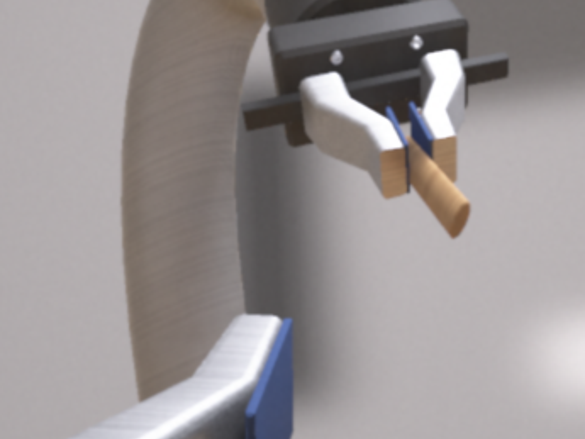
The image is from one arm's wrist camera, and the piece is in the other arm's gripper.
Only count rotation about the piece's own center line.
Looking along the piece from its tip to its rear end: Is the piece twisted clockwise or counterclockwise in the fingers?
Clockwise
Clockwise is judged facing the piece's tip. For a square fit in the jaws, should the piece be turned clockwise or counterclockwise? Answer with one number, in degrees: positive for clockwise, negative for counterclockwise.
-30
